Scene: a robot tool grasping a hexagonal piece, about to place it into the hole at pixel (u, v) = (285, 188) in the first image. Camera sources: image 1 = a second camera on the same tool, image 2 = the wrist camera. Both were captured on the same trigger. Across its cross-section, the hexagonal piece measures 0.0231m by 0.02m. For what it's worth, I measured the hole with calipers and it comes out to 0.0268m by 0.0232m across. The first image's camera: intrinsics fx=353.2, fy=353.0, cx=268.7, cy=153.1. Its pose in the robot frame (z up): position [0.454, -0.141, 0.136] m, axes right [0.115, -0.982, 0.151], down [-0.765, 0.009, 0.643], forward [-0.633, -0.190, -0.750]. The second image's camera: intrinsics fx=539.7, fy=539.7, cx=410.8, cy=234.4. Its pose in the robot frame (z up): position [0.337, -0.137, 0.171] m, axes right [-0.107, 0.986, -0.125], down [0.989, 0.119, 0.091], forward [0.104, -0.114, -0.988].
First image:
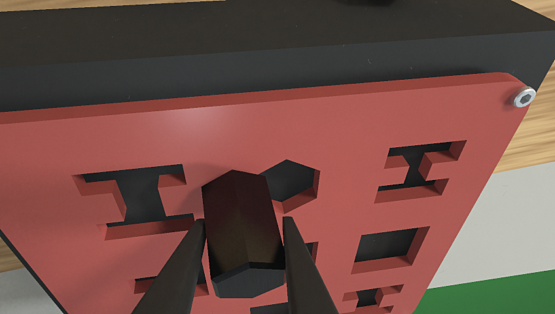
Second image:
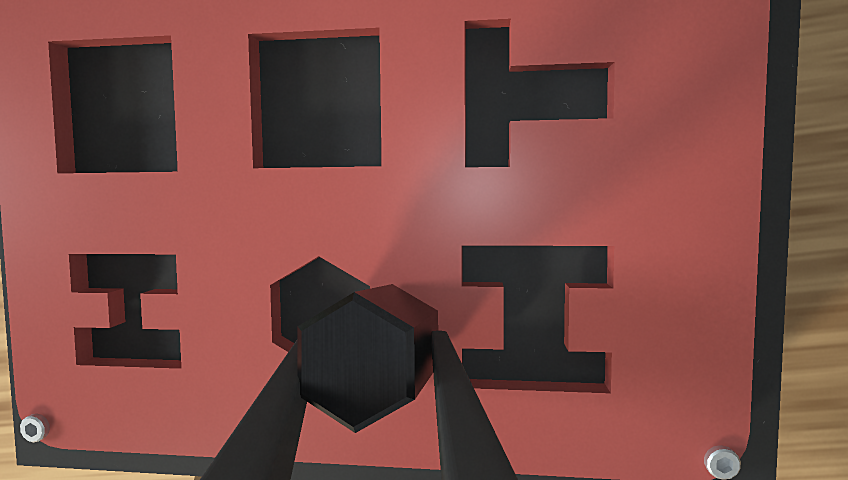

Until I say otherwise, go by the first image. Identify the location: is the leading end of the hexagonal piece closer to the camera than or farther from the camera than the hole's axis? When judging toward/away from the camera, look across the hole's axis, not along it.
Closer
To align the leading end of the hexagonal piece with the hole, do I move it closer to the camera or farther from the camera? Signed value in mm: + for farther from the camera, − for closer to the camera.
6
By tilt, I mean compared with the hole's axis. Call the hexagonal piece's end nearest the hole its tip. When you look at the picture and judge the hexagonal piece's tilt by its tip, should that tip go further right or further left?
The tip should go further right.
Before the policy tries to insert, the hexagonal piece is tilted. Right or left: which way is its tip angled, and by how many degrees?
Left, 2 degrees
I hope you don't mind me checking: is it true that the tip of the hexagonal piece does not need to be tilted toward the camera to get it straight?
Yes
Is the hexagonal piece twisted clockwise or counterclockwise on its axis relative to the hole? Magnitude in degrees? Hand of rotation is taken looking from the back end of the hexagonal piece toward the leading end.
1° counterclockwise
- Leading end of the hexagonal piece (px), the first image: [234, 189]
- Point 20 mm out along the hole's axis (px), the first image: [297, 236]
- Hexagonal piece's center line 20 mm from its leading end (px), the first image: [244, 244]
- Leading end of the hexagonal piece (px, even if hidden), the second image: [394, 336]
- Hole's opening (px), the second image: [320, 314]
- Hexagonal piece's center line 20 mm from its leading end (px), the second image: [371, 351]
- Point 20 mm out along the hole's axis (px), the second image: [289, 339]
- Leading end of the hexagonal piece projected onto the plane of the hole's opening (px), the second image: [395, 334]
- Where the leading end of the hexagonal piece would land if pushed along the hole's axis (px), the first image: [234, 185]
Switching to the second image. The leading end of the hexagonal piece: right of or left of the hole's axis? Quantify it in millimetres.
17 mm right
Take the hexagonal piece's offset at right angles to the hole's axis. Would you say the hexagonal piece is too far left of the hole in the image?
No
